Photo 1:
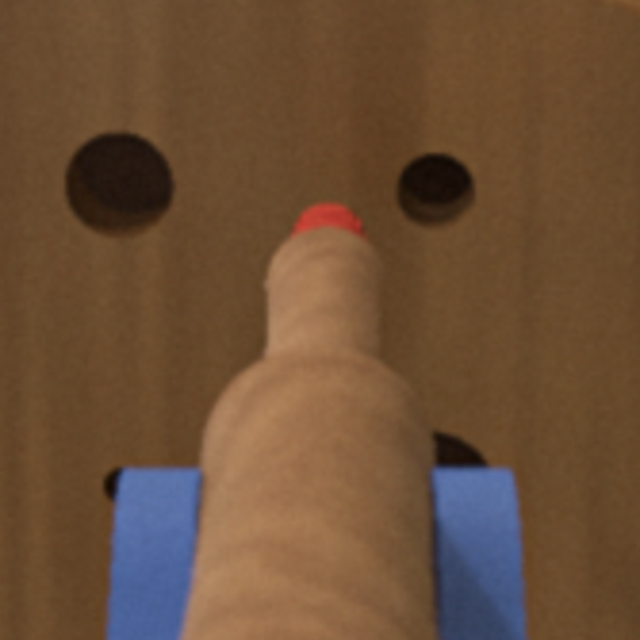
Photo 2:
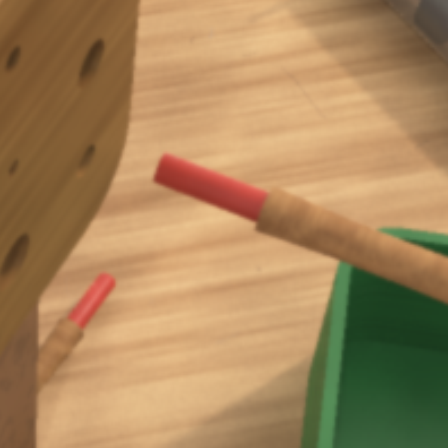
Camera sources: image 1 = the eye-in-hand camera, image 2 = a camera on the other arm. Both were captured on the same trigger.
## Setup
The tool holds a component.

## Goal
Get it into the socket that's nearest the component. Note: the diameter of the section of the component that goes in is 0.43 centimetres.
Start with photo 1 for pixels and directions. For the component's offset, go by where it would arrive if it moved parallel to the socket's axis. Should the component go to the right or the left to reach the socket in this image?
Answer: The right
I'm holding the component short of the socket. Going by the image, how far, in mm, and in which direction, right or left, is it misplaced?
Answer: 6 mm, left
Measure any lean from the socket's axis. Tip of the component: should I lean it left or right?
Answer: Right.
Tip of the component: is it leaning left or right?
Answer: Left.
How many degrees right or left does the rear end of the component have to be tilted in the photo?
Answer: 2° left.
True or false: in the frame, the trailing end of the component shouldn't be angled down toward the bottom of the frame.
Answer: False
